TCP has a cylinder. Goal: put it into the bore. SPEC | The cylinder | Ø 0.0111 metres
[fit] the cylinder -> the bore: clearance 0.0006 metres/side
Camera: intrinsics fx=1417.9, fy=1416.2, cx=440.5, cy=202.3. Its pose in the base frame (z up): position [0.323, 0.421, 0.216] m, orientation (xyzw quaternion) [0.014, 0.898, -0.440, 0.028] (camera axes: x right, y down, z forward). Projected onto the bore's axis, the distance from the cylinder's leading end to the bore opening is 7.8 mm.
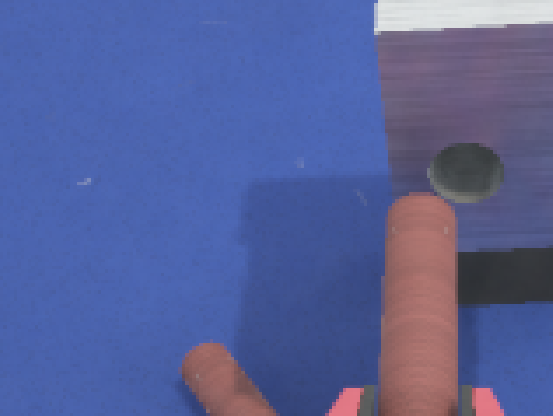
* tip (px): (421, 220)
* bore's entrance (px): (466, 173)
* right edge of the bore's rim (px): (504, 173)
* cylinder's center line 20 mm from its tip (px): (420, 306)
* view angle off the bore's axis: 37 deg
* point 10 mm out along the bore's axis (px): (467, 211)
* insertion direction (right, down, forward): [0.00, -0.61, 0.79]
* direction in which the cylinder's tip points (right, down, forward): [0.00, -0.62, 0.78]
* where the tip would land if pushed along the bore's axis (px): (421, 190)

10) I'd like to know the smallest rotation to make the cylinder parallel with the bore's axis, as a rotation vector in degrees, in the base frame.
[1, 0, 0]

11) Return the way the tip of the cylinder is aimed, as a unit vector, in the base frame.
[0.00, -1.00, 0.01]

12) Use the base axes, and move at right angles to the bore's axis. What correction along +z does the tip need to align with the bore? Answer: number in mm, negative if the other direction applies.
3.0

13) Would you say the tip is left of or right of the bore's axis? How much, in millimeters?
7.3 mm left

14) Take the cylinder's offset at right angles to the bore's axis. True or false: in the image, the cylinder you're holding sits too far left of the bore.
True

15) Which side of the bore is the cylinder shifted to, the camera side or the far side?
The far side, 3.5 mm.

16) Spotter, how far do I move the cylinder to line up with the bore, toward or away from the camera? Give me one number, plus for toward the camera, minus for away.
+3.5 mm

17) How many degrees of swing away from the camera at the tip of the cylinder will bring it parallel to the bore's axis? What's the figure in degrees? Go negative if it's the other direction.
1

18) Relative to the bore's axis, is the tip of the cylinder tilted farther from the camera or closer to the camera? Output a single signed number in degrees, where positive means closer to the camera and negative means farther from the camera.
1
